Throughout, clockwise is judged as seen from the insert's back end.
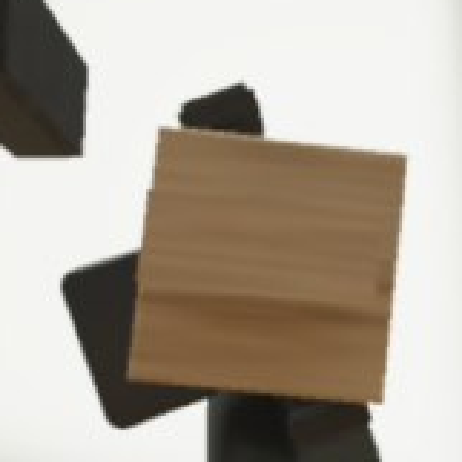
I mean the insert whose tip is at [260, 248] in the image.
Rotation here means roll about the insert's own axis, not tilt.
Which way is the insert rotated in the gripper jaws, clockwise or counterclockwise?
Counterclockwise

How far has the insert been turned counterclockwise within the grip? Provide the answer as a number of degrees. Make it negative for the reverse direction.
26
